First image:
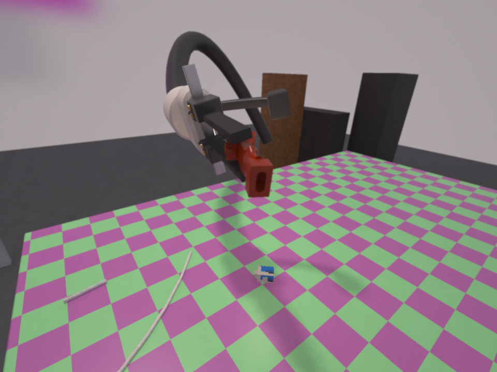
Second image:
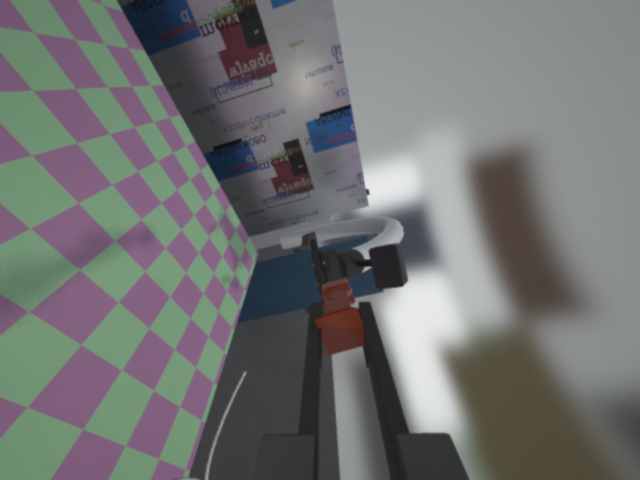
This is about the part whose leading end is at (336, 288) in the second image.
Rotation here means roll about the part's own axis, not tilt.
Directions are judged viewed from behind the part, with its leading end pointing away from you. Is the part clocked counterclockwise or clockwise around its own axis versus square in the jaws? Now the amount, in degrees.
Counterclockwise, 17°

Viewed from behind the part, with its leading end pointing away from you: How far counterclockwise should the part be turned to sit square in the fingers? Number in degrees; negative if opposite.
-17

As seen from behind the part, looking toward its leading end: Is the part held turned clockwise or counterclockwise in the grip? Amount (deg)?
Counterclockwise, 17°

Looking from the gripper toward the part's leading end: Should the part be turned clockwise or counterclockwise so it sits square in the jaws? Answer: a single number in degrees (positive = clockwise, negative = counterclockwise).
17
